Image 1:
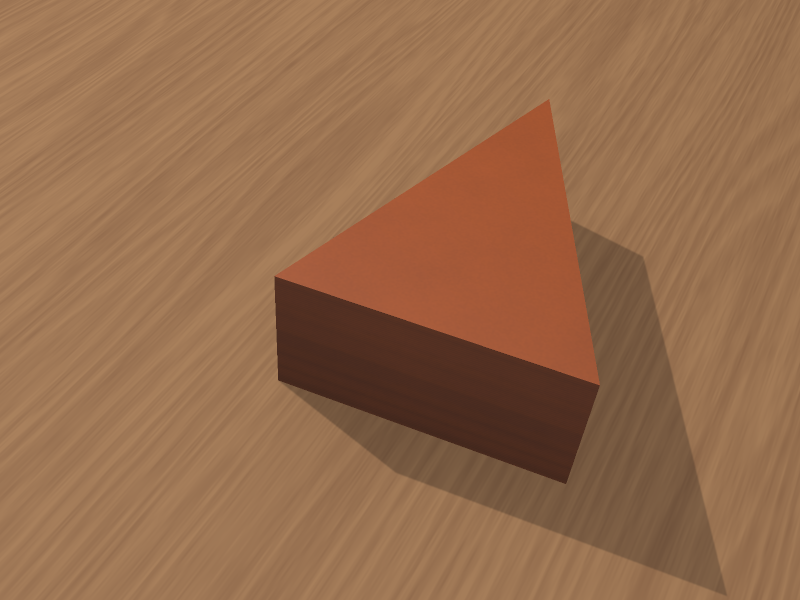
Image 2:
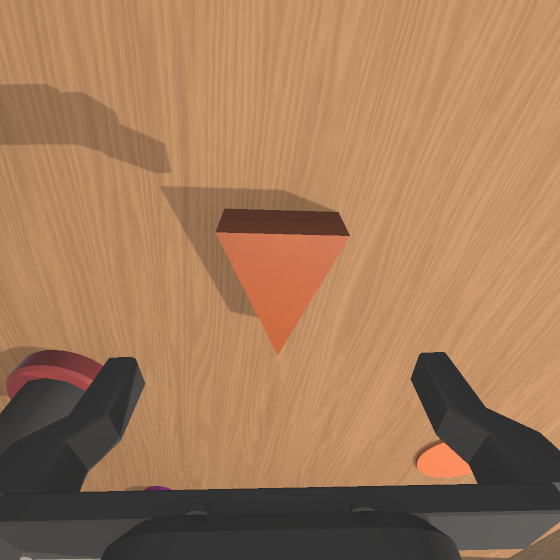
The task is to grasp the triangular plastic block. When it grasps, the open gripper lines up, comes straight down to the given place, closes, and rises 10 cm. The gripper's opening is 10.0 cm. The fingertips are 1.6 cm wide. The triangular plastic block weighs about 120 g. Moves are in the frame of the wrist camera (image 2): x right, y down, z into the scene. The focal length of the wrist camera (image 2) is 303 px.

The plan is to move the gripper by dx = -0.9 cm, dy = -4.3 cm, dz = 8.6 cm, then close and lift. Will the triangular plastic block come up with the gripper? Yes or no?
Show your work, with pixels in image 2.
Open fingertips: [188, 265] and [342, 263]
Their height above the table: 2.1 cm
Way in: clear.
The fingers overlap it by 1.5 cm from their tips.
Width at the pads: 5.7 cm
Once gripped, the pads press on it about 20° from head-on.
Weight: about 120 g
Center of mass: [280, 266], 0.4 cm horizontally from the middle of where it's gripped
The pads can hold that.
Answer: Yes

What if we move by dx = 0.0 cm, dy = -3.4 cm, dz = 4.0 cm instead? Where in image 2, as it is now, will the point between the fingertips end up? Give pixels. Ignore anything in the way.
[278, 277]

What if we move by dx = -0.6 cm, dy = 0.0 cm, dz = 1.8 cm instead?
[263, 356]

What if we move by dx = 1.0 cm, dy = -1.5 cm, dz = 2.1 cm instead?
[302, 319]

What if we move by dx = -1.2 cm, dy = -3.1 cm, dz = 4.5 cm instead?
[255, 283]

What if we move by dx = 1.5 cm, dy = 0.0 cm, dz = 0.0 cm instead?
[320, 369]

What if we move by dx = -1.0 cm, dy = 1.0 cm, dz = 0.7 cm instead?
[251, 390]
